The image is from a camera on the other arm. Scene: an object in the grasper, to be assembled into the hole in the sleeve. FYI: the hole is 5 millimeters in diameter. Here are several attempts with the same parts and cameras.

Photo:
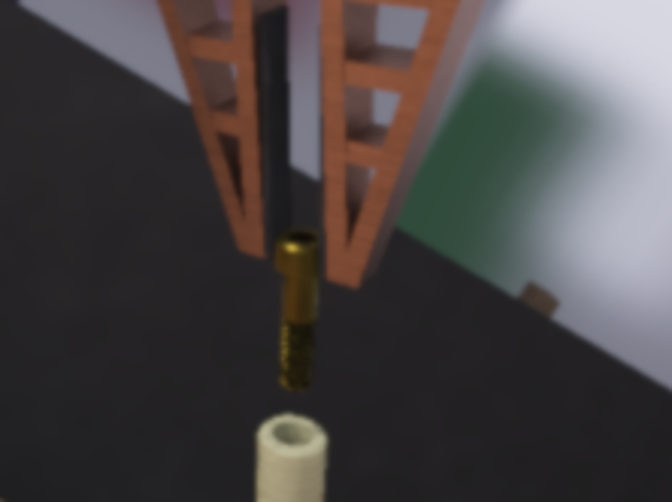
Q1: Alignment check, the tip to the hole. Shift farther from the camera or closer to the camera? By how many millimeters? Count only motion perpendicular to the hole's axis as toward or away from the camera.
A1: 0 mm
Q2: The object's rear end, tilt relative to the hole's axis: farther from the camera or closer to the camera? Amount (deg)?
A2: 0.0°
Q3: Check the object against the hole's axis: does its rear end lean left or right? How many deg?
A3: 0.0°
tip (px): [295, 382]
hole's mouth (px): [292, 433]

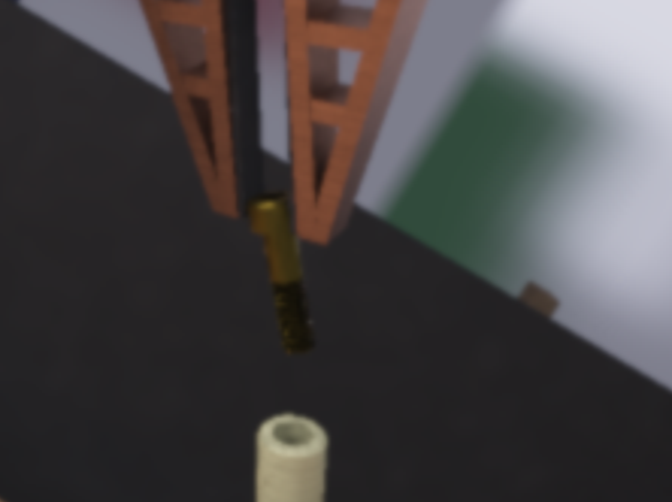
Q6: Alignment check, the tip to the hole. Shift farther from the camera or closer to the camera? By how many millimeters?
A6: 1 mm closer
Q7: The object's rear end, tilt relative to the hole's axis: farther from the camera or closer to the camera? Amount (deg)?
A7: 6.3° farther
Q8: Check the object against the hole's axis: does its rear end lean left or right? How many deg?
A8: 12.1° left
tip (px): [298, 347]
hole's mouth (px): [292, 433]
